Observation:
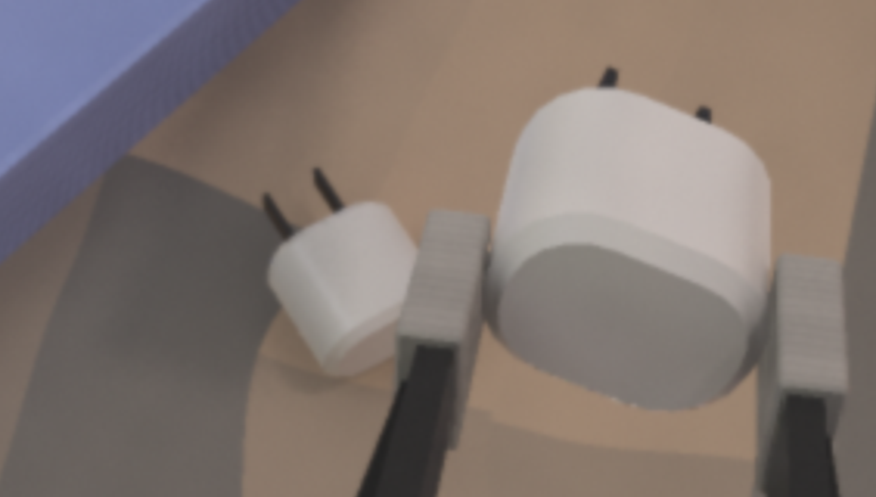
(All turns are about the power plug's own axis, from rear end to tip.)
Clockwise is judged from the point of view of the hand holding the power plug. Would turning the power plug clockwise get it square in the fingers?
No

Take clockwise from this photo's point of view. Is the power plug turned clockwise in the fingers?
Yes

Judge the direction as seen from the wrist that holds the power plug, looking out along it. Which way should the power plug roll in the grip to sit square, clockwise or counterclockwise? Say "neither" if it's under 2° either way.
Counterclockwise
